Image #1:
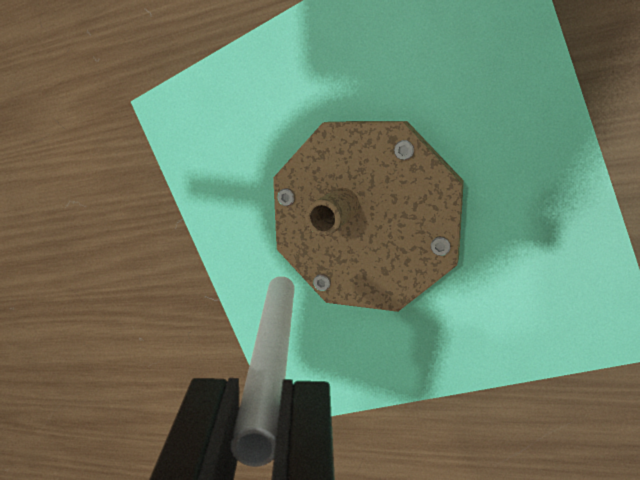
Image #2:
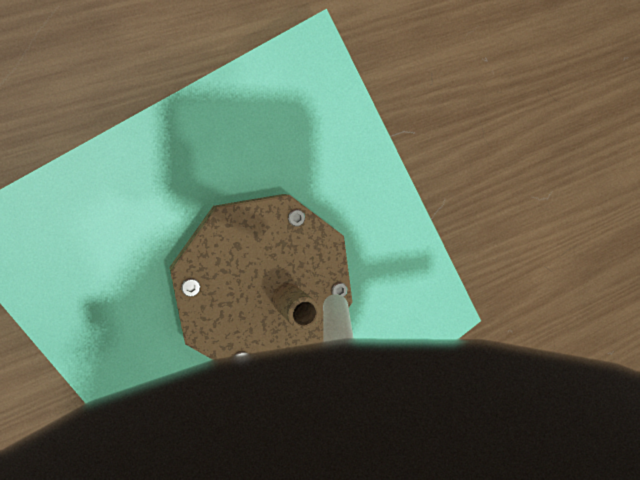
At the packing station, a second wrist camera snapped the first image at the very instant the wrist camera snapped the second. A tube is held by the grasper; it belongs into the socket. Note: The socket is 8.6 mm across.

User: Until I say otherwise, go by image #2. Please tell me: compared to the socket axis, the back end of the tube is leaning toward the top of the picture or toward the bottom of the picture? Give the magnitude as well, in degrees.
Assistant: 2 degrees down

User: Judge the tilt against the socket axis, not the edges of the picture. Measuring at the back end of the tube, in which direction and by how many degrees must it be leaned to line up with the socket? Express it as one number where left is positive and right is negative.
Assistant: -20°

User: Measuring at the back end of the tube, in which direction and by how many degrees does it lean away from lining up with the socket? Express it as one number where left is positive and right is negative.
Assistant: +20°

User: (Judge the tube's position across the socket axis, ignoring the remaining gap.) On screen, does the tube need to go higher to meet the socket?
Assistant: No

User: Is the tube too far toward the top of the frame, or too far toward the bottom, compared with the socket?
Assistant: Too far toward the top
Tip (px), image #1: [281, 288]
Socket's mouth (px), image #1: [322, 218]
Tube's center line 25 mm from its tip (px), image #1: [273, 332]
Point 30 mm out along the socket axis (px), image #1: [284, 244]
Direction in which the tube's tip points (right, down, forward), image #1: [-0.01, -0.29, 0.96]
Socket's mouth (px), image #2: [304, 313]
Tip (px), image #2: [335, 306]
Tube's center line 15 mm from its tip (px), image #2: [337, 324]
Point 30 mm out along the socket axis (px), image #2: [336, 341]
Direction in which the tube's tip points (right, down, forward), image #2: [0.00, -0.17, 0.98]
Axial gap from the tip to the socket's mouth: 32.6 mm
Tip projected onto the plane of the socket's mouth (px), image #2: [300, 281]
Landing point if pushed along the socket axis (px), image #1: [321, 253]

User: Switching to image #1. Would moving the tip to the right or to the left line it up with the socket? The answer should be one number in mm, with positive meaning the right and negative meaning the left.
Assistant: 0.0
